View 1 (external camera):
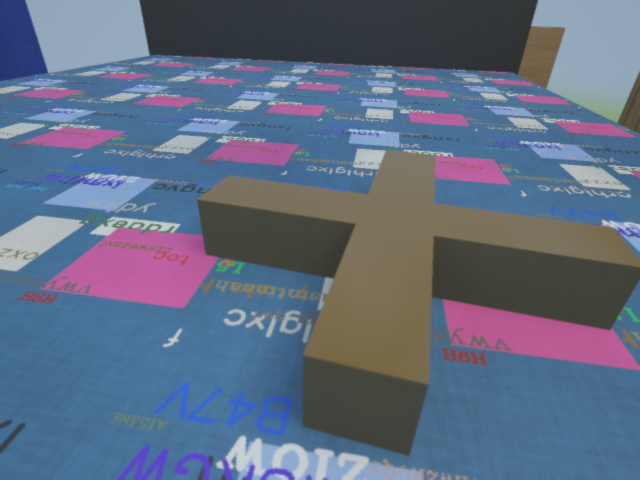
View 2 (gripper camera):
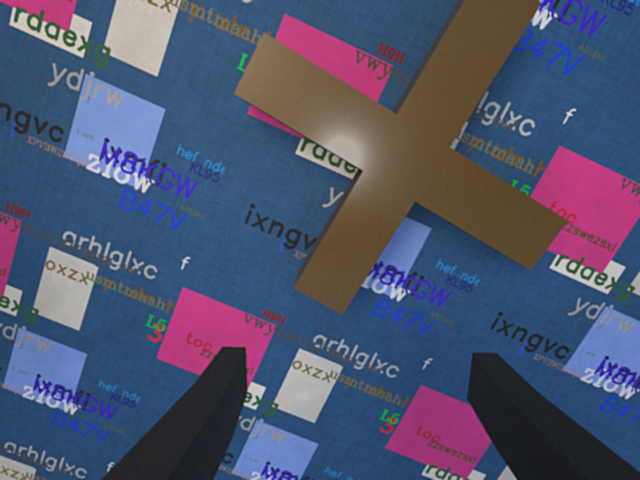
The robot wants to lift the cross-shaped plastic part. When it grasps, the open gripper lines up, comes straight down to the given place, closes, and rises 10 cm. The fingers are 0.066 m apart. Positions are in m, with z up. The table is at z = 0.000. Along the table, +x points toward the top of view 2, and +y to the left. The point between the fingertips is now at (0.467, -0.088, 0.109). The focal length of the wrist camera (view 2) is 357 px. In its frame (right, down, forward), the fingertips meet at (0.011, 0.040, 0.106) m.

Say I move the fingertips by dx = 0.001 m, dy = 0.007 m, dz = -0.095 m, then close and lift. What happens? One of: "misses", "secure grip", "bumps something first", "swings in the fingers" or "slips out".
swings in the fingers

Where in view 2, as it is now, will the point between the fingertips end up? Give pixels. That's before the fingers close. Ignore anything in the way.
(331, 271)

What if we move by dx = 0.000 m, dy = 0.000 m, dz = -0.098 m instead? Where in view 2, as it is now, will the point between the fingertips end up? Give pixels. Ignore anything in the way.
(343, 270)

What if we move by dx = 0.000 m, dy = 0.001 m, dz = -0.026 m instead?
(348, 332)
